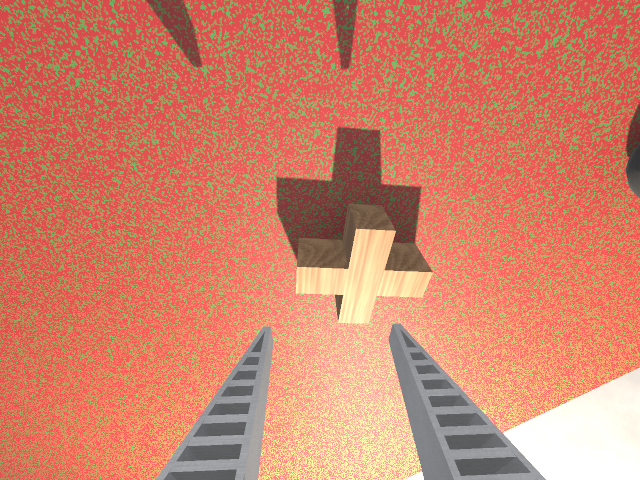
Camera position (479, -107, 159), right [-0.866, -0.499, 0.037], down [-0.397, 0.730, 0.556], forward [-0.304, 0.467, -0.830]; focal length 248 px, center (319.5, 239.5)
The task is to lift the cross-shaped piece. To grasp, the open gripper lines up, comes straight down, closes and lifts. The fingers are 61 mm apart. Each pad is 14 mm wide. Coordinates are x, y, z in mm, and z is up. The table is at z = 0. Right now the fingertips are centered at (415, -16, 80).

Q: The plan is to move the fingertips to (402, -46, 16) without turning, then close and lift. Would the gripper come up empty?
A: No
